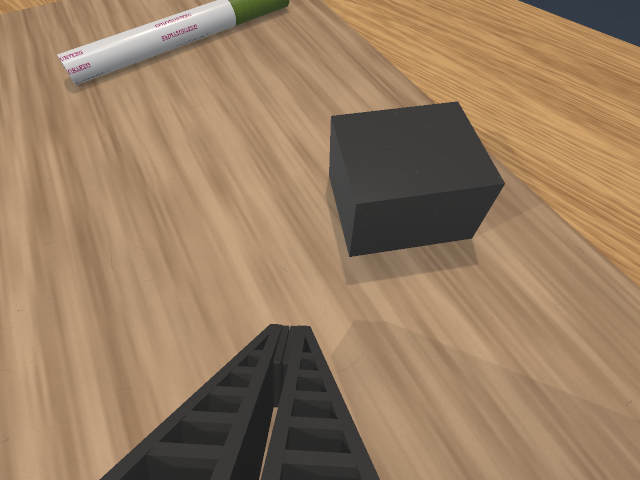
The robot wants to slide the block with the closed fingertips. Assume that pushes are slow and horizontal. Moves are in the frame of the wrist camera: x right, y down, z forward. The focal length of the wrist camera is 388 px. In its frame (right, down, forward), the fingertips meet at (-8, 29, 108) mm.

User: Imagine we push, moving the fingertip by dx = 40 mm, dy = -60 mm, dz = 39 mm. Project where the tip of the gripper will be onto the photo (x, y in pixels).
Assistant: (403, 160)

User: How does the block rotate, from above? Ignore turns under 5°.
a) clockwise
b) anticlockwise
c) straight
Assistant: a
